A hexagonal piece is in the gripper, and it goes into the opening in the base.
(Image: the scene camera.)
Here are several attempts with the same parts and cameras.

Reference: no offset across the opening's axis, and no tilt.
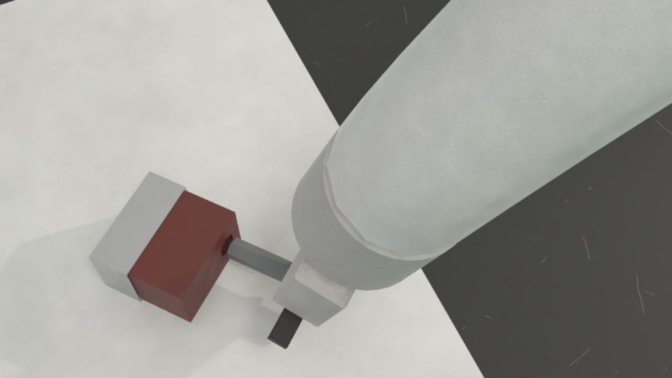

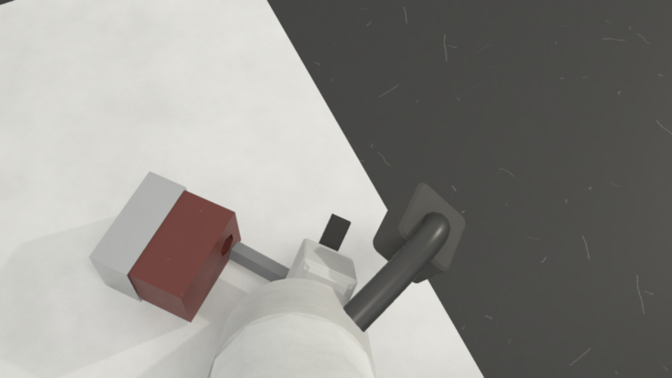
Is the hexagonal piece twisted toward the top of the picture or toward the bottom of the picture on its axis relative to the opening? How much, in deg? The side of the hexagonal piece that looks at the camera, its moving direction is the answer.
down, 24 degrees
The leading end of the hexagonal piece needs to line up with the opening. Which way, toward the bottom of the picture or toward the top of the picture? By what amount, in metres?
up, 0.0009 m
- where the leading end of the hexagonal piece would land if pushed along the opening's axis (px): (227, 247)
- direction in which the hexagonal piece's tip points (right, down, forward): [-0.87, -0.43, 0.25]

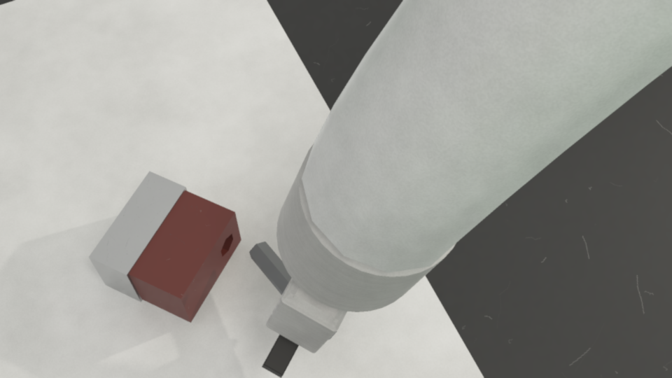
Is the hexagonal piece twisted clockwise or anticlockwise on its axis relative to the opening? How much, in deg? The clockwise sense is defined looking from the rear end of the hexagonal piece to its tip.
clockwise, 1 degree
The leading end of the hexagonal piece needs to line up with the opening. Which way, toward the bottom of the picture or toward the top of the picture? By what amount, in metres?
down, 0.0055 m
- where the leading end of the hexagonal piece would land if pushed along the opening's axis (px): (229, 236)
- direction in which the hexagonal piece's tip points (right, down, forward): [-0.60, -0.63, 0.49]

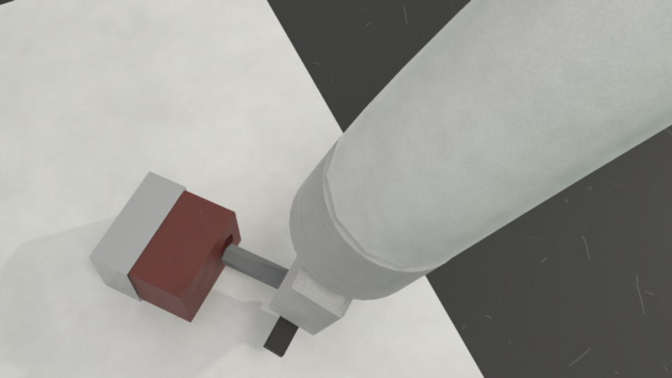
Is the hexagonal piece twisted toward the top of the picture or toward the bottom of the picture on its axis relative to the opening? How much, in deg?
0 degrees
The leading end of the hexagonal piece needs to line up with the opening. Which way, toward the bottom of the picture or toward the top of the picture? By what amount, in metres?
up, 0.0046 m
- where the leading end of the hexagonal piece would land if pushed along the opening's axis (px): (223, 251)
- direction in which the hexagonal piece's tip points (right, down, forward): [-0.90, -0.38, 0.21]

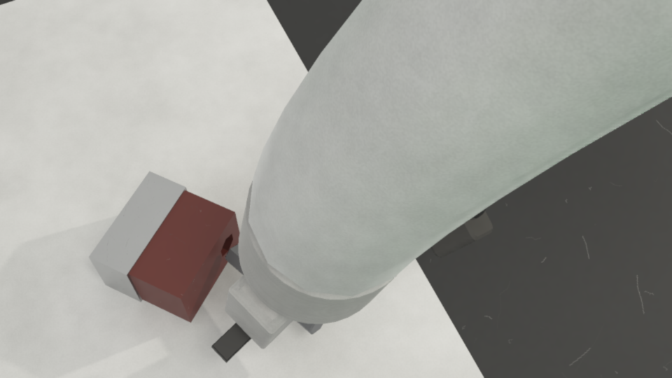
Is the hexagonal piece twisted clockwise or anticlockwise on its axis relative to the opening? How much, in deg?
anticlockwise, 10 degrees
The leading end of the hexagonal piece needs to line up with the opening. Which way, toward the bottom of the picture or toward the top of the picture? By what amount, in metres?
up, 0.0026 m
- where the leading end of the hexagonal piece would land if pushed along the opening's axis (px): (223, 248)
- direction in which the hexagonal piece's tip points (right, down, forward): [-0.72, -0.54, 0.43]
